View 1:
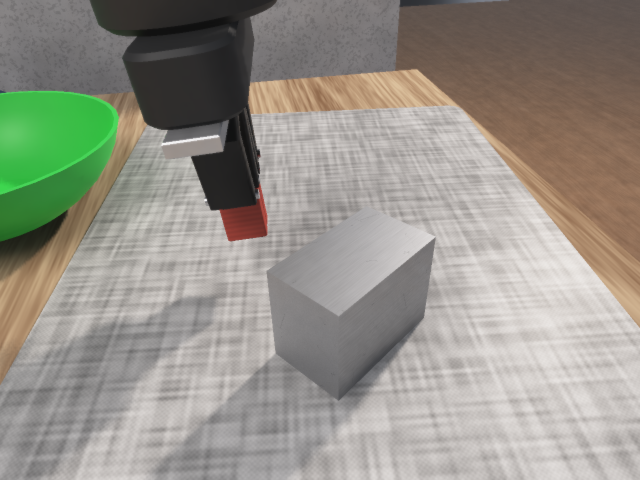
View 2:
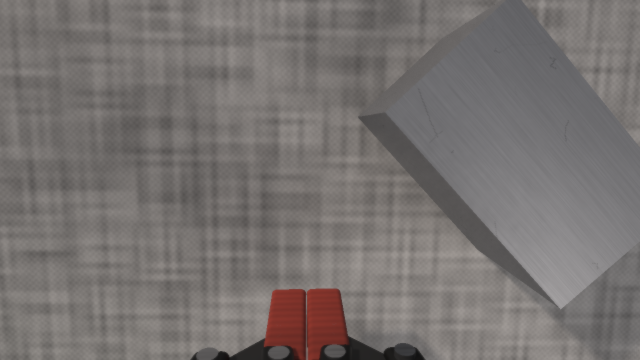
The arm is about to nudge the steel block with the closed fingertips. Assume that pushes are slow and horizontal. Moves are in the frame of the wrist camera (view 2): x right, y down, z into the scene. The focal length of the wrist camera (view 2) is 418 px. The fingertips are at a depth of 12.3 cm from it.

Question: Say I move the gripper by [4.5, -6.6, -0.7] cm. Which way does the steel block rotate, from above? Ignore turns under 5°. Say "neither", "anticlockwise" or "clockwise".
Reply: clockwise

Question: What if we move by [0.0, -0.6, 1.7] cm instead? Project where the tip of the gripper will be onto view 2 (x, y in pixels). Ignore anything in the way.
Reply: [308, 286]

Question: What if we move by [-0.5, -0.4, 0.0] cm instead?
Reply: [288, 305]

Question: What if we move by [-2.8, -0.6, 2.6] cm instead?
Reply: [231, 278]

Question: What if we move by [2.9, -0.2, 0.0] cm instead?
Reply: [404, 312]
